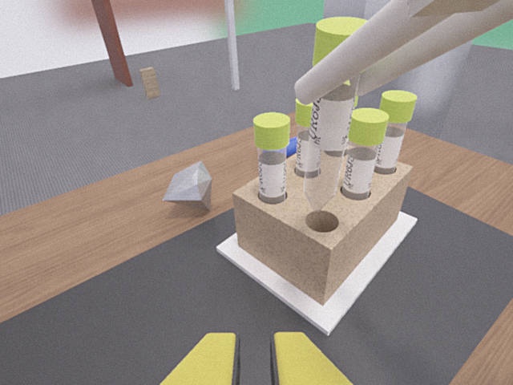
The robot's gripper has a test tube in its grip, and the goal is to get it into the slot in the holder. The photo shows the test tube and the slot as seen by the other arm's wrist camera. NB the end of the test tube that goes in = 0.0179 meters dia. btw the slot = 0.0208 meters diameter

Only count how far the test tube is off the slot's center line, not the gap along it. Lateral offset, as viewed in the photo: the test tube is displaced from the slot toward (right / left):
Left
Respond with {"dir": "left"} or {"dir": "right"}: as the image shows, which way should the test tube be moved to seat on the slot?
{"dir": "right"}
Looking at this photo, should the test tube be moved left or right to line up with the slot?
It should be moved right.
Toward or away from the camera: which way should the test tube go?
Away from the camera
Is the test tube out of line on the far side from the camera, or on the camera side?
On the camera side, 2.1 mm.
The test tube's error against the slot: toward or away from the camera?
Toward
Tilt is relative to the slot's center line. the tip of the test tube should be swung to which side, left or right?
right
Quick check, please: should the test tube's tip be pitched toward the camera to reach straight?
Yes
